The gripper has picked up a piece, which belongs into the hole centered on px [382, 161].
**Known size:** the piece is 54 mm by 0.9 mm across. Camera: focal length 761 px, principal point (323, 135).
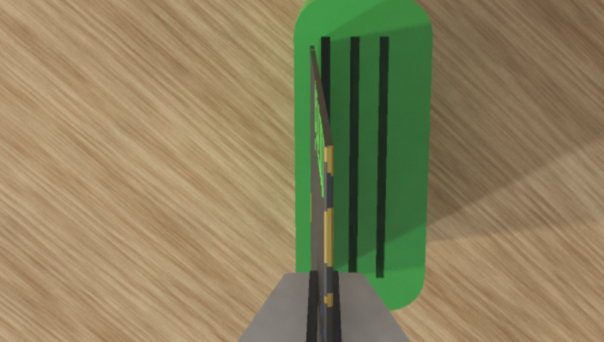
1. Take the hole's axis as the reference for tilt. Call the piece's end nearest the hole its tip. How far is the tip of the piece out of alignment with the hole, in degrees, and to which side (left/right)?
2 degrees, left
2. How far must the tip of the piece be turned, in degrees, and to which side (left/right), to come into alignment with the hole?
2 degrees, right
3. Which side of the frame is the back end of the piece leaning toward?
Right
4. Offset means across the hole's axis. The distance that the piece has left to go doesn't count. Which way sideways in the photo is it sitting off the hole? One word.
left
